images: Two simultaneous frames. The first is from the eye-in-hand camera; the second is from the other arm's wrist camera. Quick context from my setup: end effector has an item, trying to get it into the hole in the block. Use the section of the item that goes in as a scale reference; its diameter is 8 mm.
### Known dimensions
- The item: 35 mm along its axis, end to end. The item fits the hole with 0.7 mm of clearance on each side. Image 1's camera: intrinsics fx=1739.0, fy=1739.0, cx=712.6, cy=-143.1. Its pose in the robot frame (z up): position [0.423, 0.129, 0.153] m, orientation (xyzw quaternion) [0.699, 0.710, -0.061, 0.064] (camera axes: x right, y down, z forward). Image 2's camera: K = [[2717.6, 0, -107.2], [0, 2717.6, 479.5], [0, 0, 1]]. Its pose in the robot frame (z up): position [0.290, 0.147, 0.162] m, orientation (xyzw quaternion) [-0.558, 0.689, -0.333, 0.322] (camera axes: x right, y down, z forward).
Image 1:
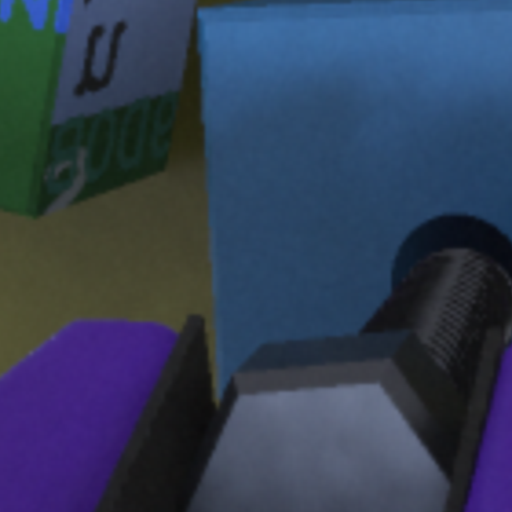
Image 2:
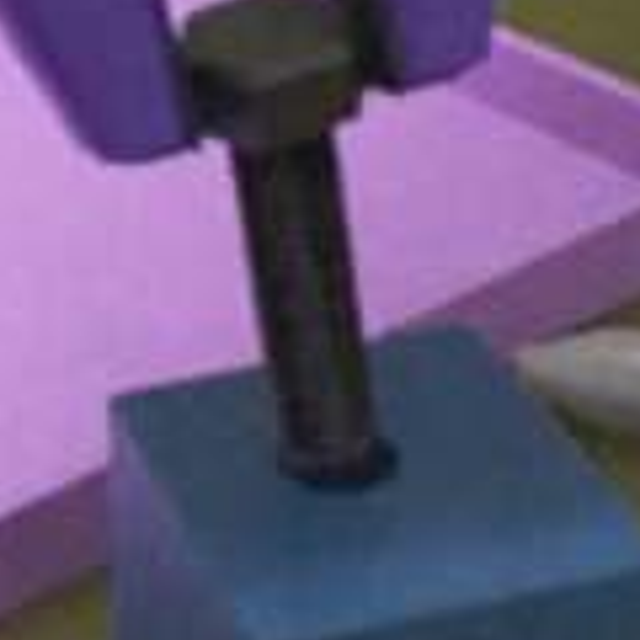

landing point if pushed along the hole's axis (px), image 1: [467, 301]
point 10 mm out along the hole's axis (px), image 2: [340, 346]
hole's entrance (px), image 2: [338, 458]
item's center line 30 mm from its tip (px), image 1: [347, 472]
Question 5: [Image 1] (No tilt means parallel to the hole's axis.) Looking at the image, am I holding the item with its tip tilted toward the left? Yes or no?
Yes
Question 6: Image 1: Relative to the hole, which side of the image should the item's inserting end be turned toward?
Right
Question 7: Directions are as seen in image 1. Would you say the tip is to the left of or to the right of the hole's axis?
right
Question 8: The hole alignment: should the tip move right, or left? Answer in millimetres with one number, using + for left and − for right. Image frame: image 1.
+0.6
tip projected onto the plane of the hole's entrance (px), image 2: [325, 452]
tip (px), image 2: [326, 435]
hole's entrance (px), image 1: [458, 284]
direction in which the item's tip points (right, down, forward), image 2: [0.21, 0.78, 0.58]
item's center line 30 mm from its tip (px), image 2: [273, 89]
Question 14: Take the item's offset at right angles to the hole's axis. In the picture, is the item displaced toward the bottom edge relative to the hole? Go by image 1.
Yes
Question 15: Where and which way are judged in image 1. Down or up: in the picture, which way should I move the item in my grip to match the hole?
up
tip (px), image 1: [459, 307]
